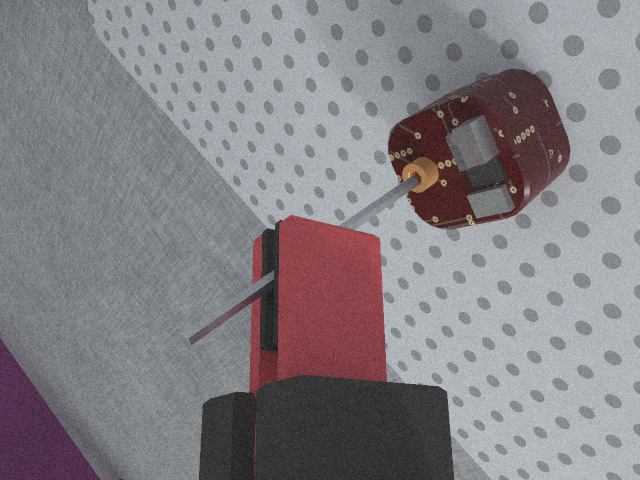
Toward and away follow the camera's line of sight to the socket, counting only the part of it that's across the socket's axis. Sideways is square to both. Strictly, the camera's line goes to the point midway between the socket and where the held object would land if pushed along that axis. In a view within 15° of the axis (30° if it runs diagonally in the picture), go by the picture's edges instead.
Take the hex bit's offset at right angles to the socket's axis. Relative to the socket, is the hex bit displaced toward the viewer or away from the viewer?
Toward the viewer
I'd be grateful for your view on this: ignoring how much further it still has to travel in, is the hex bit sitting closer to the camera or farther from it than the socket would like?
closer
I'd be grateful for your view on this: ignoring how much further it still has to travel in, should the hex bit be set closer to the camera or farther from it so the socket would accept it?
farther
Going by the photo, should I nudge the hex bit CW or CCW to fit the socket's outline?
Nudge it 10° CW.
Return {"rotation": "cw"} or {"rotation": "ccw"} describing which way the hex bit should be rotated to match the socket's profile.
{"rotation": "cw"}
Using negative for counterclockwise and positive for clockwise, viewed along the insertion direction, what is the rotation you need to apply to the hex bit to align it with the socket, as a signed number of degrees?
+10°
